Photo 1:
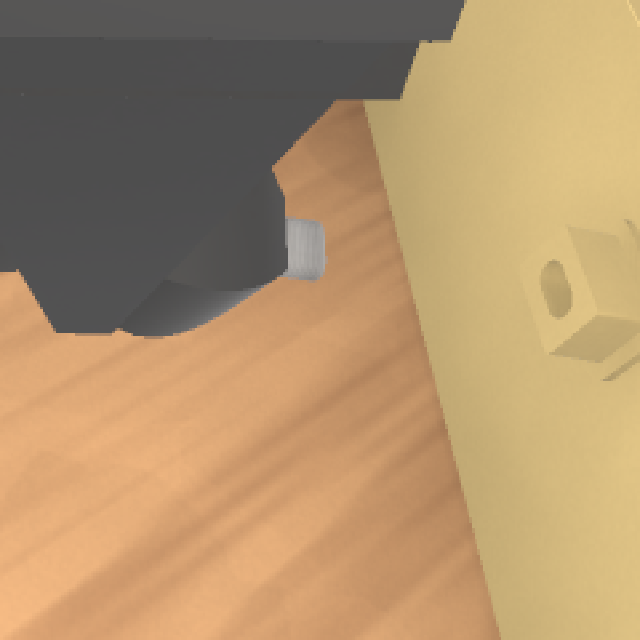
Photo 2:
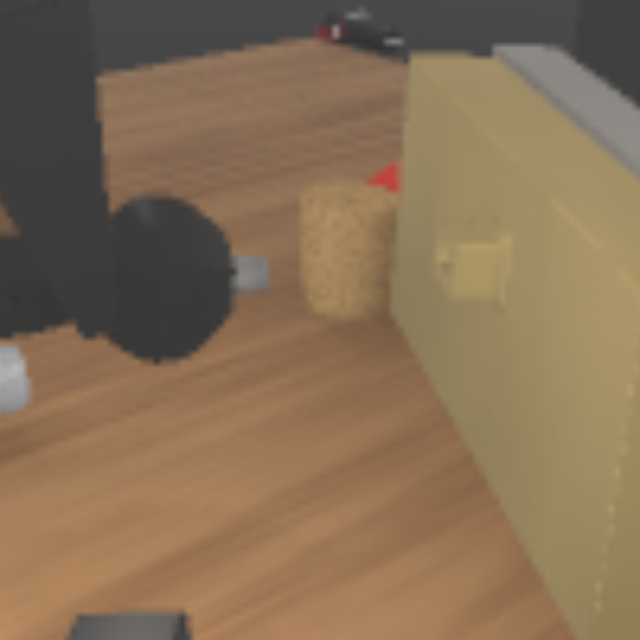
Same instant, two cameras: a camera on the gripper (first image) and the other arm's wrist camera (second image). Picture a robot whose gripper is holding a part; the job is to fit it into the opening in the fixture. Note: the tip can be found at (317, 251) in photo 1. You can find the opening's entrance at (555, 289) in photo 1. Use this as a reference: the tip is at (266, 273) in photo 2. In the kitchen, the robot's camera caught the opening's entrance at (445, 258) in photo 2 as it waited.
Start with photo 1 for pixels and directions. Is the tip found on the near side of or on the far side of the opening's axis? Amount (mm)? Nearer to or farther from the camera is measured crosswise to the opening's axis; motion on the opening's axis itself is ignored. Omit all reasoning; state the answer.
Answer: far side, 3.5 mm

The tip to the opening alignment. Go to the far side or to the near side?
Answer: near side

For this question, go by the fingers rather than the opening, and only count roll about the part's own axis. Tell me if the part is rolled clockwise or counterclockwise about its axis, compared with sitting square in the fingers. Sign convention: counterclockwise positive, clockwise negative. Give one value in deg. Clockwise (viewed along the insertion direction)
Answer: -18

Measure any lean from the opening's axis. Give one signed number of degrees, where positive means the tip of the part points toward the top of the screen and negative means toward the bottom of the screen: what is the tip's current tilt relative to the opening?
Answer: 2

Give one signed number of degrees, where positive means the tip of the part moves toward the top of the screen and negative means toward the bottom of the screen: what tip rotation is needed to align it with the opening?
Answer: -2

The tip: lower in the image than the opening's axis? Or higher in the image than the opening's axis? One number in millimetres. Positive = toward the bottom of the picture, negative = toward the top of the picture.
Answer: 0.6

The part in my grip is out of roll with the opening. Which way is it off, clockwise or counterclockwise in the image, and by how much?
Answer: Clockwise, by 17°.
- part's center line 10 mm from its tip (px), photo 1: (235, 240)
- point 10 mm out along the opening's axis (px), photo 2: (384, 258)
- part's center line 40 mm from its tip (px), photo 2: (14, 285)
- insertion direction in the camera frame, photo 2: [0.98, -0.02, 0.21]
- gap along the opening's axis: 28.6 mm
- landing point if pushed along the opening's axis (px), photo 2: (440, 272)
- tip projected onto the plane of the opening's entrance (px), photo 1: (535, 290)

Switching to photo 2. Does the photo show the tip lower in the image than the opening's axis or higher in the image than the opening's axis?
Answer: lower

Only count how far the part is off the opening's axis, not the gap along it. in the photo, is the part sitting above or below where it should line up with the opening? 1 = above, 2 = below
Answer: 2
